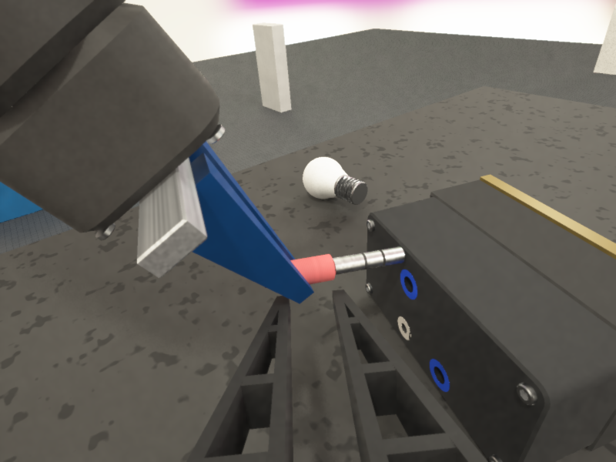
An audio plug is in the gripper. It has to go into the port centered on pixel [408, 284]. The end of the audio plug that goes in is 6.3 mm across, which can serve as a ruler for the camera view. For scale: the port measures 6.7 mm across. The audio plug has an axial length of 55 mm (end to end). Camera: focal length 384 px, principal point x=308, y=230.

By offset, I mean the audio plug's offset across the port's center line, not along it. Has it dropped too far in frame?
No
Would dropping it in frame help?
Yes
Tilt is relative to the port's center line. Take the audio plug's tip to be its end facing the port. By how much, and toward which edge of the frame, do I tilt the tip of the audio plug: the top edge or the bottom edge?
5° toward the top edge
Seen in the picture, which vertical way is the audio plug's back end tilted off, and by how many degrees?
Up, 5°
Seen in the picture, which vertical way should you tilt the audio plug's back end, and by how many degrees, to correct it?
Down, 5°
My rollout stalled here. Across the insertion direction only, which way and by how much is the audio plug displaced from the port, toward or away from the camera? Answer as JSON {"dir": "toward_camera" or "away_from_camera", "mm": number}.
{"dir": "toward_camera", "mm": 4.3}
